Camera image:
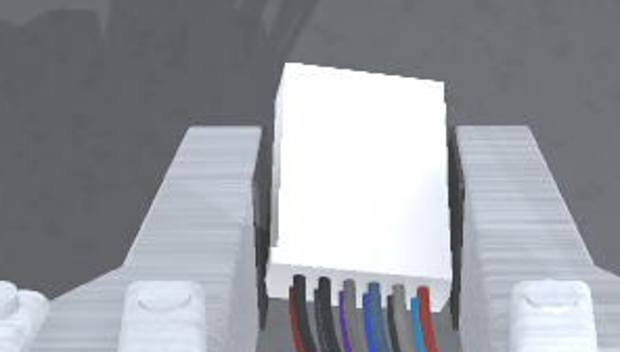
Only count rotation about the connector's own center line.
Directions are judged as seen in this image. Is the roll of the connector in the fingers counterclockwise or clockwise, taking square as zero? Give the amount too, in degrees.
Clockwise, 12.1 deg
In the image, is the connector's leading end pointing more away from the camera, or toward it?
Away
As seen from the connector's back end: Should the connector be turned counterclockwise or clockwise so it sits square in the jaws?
Counterclockwise
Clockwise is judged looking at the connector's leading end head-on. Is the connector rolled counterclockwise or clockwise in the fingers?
Counterclockwise
